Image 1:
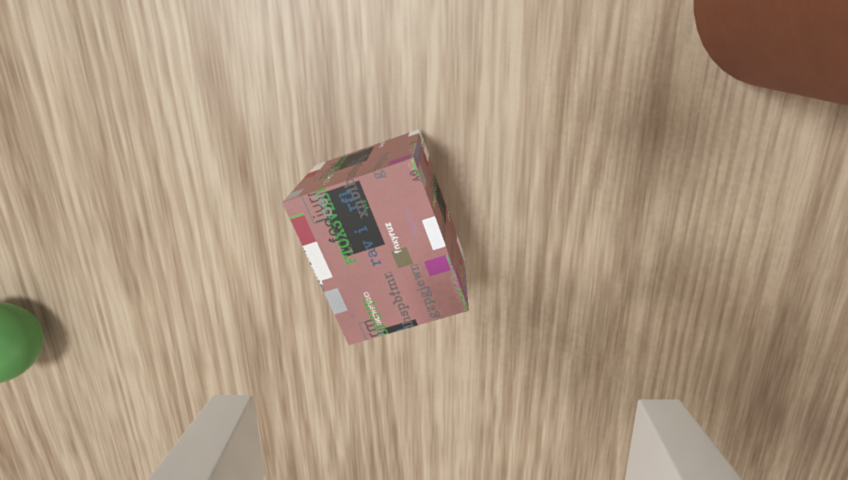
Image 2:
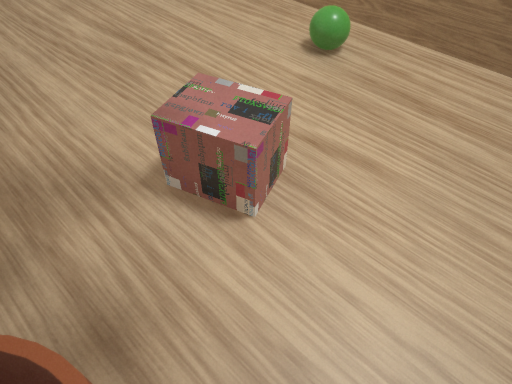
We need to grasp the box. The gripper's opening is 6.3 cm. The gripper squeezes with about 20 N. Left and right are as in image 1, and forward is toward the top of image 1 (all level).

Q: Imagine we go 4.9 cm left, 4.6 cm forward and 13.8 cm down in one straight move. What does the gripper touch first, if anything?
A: Nothing
